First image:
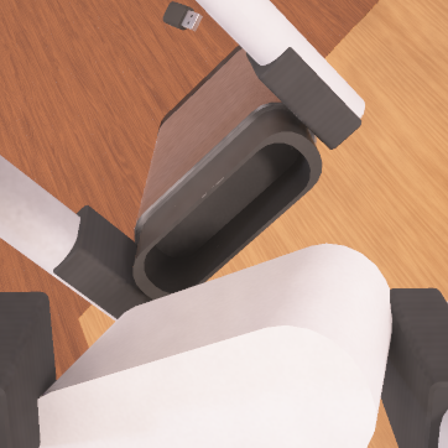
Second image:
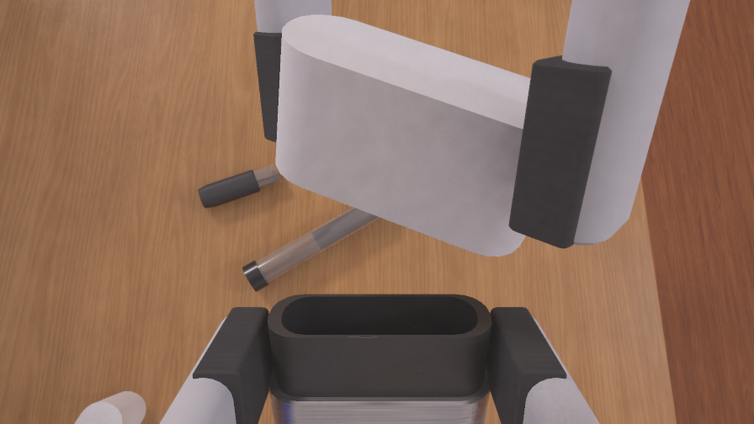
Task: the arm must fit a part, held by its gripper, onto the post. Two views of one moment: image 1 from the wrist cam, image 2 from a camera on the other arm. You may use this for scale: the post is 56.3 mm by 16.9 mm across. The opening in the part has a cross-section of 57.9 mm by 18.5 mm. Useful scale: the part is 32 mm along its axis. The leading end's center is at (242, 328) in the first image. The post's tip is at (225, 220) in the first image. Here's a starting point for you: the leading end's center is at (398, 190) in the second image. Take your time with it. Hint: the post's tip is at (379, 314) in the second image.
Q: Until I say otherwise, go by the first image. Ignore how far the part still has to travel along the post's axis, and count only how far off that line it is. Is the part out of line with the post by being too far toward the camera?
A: No
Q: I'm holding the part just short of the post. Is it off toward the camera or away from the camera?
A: It's off away from the camera.
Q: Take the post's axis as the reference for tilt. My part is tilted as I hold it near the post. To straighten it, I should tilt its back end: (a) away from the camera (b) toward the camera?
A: a
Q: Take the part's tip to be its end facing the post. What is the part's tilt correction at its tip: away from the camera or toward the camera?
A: The tip needs 6° toward the camera.
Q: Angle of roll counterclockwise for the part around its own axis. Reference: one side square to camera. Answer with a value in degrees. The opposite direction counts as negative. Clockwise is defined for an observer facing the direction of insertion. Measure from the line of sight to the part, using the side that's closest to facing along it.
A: -36
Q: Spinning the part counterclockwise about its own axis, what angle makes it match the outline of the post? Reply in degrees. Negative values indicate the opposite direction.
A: 17
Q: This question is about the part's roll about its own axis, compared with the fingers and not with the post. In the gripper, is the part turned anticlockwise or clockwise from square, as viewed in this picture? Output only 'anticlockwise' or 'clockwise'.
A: anticlockwise
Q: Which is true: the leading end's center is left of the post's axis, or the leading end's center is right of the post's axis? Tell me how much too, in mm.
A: right, 1.9 mm
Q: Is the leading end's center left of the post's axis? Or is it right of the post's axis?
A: right
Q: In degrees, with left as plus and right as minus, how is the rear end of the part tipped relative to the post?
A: +20°
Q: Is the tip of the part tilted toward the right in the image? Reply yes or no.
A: yes
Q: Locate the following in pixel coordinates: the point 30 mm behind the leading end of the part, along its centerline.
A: (184, 421)
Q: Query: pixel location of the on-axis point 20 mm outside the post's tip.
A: (227, 261)
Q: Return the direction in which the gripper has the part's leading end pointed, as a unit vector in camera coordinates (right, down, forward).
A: [0.33, -0.20, 0.92]
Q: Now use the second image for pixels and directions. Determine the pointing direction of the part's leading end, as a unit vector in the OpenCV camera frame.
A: [-0.20, 0.72, 0.66]
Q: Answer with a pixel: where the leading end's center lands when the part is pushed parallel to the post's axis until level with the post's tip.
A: (396, 294)
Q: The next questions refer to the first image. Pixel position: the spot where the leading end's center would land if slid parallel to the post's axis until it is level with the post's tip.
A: (235, 254)
